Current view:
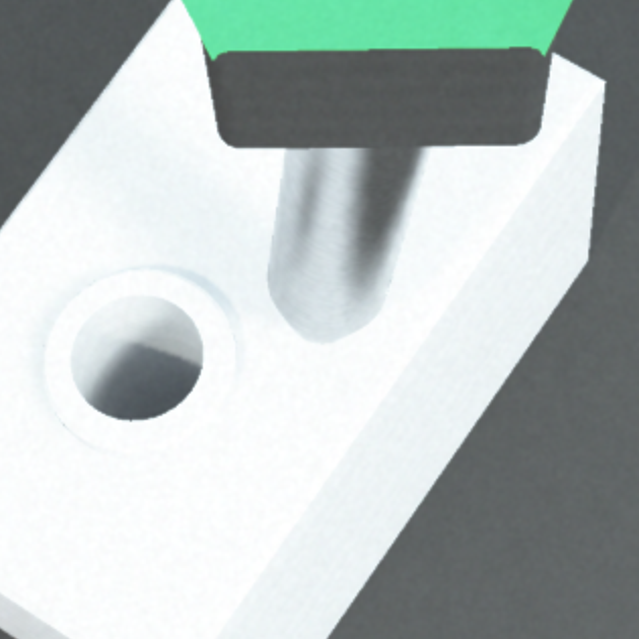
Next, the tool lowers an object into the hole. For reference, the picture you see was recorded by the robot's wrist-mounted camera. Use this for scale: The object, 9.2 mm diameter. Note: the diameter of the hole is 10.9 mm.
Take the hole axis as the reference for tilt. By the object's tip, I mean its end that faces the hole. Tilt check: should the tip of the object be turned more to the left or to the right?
right

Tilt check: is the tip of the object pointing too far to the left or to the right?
left

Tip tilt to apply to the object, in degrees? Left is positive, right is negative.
-10°

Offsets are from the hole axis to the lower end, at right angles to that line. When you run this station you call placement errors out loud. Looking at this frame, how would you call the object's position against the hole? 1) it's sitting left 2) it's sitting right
2

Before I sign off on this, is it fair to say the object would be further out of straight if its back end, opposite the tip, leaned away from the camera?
No
